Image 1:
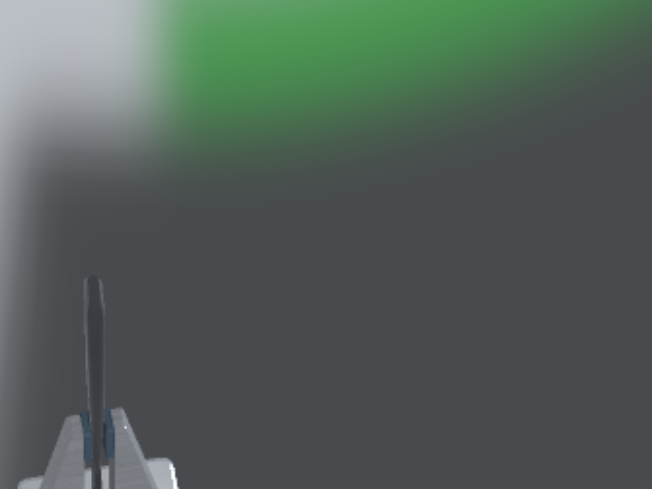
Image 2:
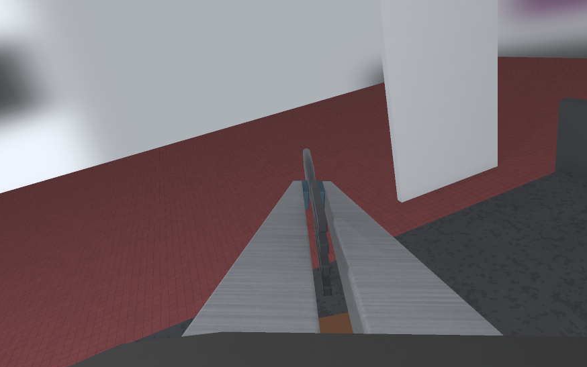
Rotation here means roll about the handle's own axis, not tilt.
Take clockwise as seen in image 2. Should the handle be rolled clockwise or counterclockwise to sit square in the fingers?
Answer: clockwise
